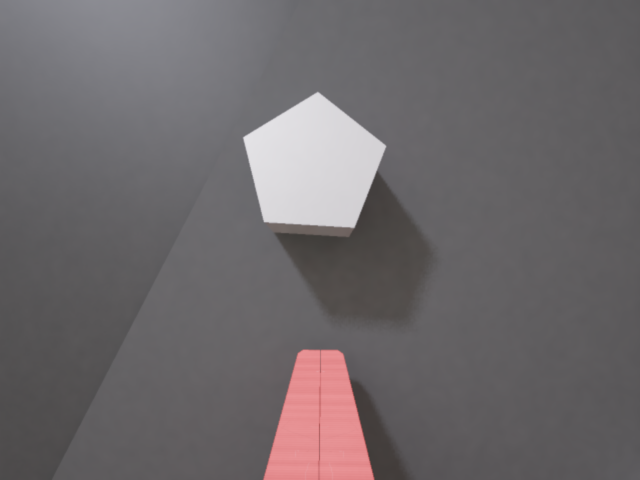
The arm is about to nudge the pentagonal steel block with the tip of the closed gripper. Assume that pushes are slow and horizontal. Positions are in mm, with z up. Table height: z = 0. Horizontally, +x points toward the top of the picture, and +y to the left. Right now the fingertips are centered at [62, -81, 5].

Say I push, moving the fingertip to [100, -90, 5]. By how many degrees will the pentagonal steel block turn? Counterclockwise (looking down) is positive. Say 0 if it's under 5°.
12
